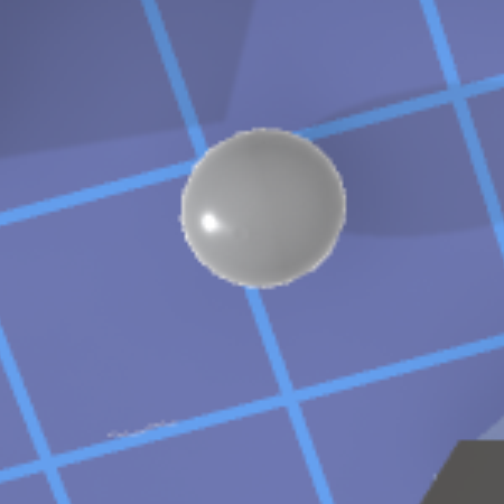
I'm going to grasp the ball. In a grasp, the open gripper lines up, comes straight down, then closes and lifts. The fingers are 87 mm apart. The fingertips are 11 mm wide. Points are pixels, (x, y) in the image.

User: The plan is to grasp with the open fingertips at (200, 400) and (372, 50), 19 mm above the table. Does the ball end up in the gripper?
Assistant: Yes.
